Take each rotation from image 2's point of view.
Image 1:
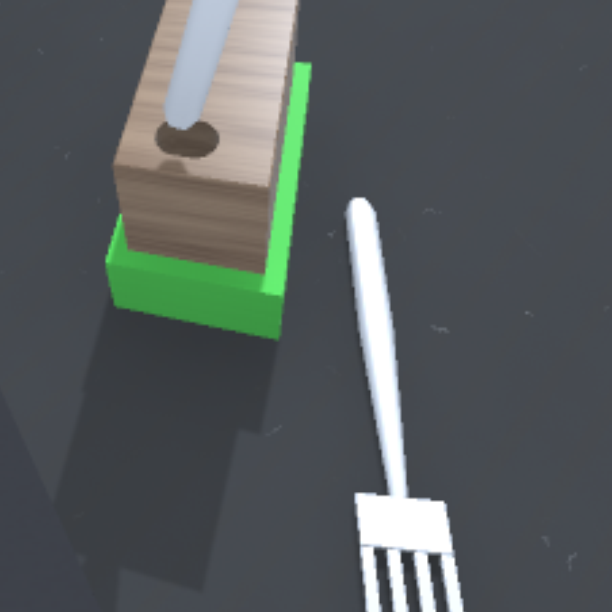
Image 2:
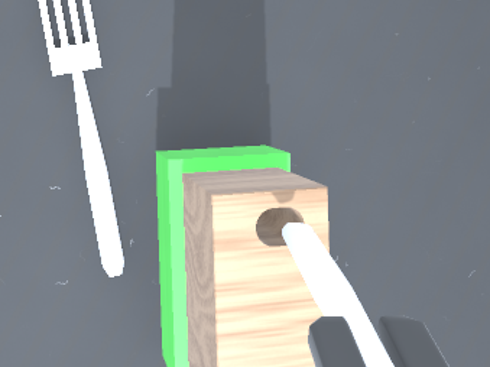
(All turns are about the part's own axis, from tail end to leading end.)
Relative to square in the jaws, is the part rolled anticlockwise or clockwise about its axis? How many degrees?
0°

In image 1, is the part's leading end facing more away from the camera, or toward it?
Away
